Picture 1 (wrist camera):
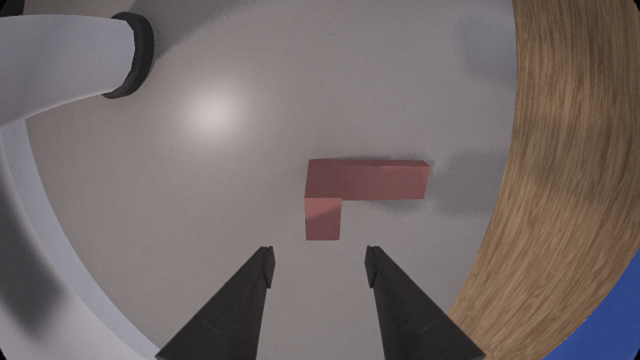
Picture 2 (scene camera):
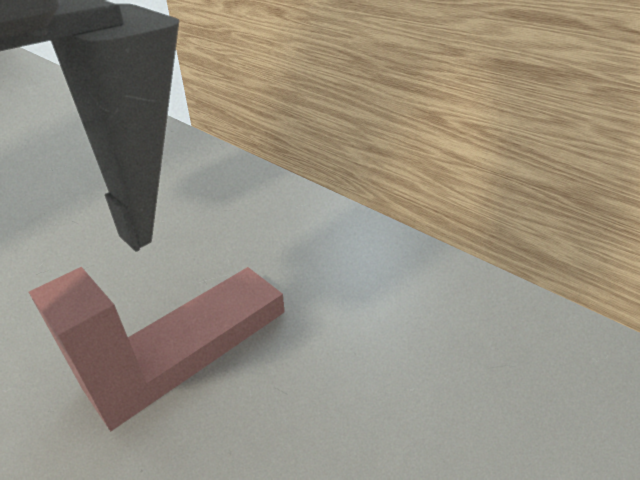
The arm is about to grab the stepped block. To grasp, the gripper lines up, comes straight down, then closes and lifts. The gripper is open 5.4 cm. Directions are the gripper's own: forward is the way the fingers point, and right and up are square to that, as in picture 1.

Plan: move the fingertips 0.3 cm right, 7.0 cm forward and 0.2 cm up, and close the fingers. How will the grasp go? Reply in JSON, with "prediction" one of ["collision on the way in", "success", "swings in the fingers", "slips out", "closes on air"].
{"prediction": "success"}

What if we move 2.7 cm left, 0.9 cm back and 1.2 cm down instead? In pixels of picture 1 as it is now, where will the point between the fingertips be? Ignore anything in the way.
[275, 279]

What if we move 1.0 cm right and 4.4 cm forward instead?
[332, 214]
